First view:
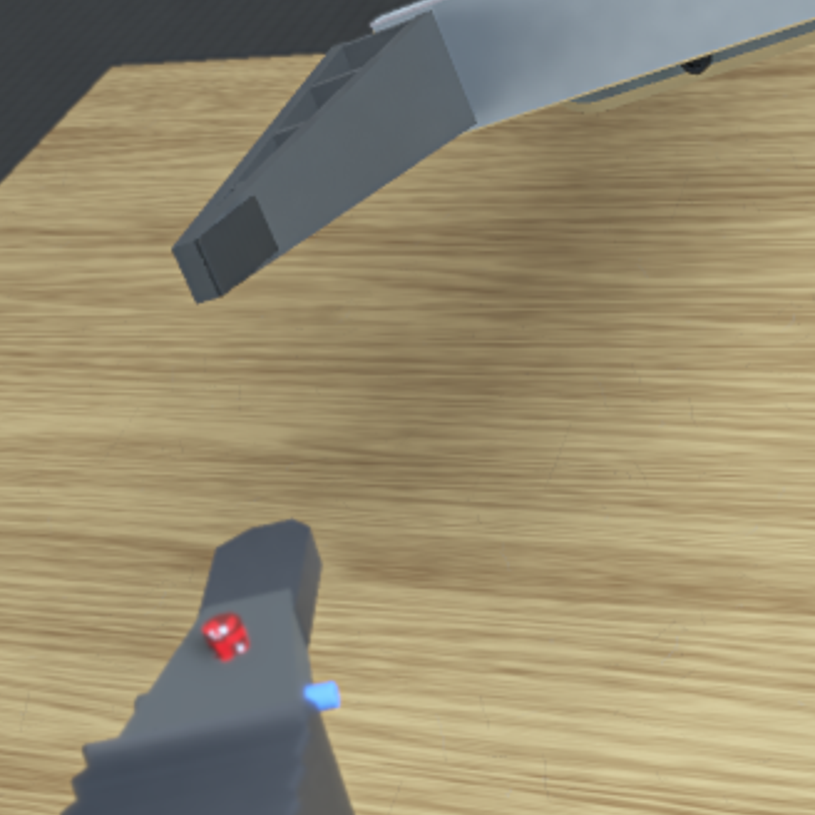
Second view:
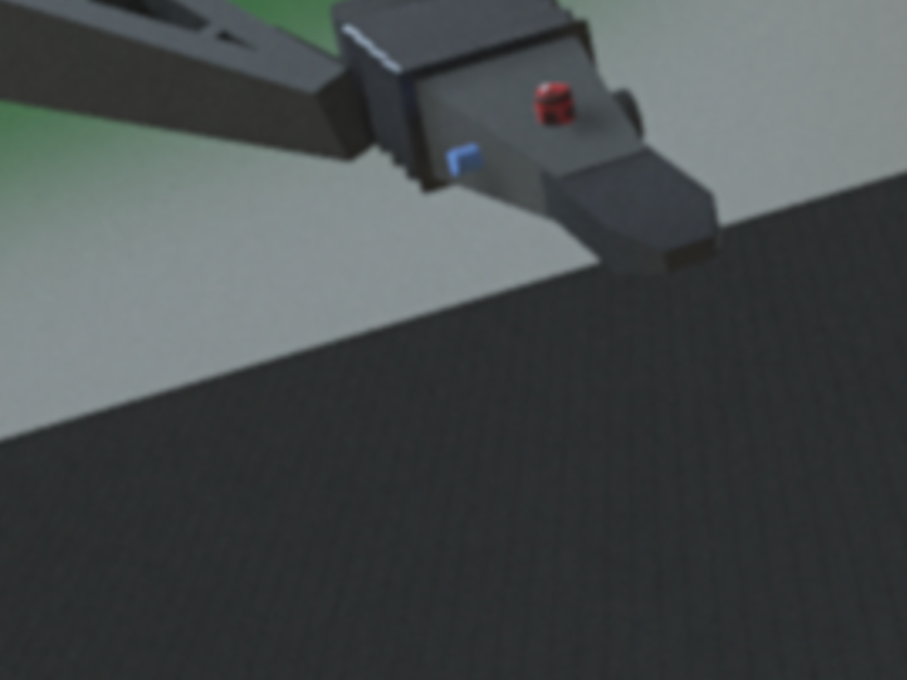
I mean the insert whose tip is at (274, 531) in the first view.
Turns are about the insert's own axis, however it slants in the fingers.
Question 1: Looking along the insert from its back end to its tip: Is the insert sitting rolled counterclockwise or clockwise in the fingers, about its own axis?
Counterclockwise
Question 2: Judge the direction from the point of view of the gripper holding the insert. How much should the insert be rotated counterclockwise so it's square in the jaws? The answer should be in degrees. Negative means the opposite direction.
-17
